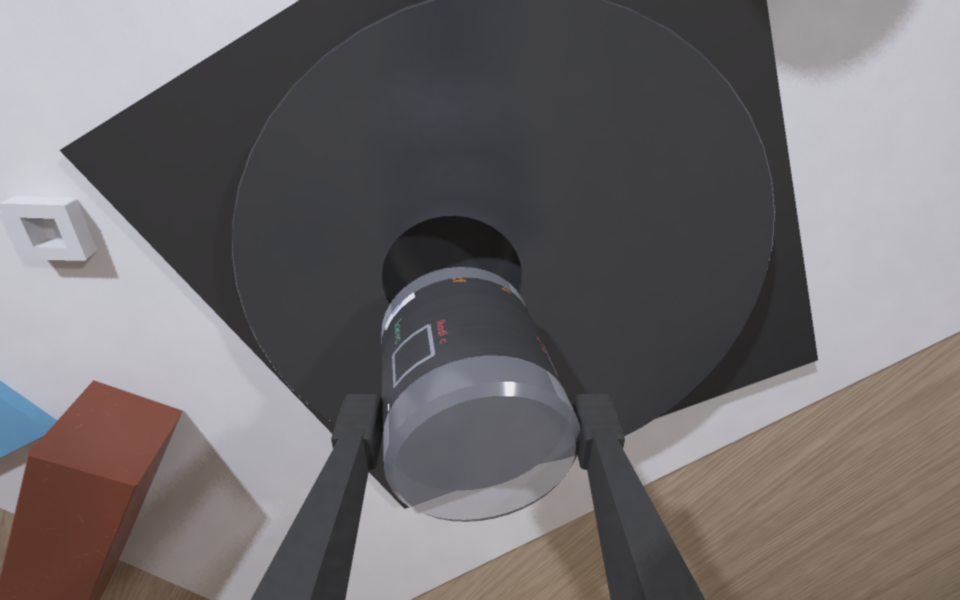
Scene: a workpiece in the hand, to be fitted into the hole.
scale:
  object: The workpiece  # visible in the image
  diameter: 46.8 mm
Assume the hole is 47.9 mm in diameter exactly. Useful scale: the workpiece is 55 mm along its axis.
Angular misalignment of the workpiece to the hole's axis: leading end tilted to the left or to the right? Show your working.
Leading end at x=455, y=328
50 mm back along its center line: x=483, y=449
If it were straight, that would be at x=457, y=450
The difference has a component of 25.5 px to the right
At about 4.19 px/mm, that's 25.5 / 4.19 = 6.1 mm
Its back end leans asin(6.1 / 50) = 7° that way, so its leading end points to the left
=> Left
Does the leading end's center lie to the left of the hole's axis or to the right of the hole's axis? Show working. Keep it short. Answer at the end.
Leading end at x=455, y=328, hole at x=452, y=281
Gap along the axis ≈ 16.8 mm
Pushed straight in, it lands at x=454, y=300
Its miss has a component of 2.0 px to the right
Scale that way ≈ 2.89 px/mm
Offset = 2.0 / 2.89 = 0.7 mm
=> Right
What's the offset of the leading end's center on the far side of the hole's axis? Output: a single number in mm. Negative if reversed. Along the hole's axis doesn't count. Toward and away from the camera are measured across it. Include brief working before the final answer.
Leading end at x=455, y=328, hole at x=452, y=281
Gap along the axis ≈ 16.8 mm
Pushed straight in, it lands at x=454, y=300
Its miss has a component of 19.0 px further from the camera
Scale that way ≈ 2.47 px/mm
Offset = 19.0 / 2.47 = 7.7 mm
=> 7.7
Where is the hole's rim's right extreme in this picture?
x=522, y=280
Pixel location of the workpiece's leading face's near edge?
x=454, y=270
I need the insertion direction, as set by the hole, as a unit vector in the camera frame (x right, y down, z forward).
[-0.05, -0.54, 0.84]
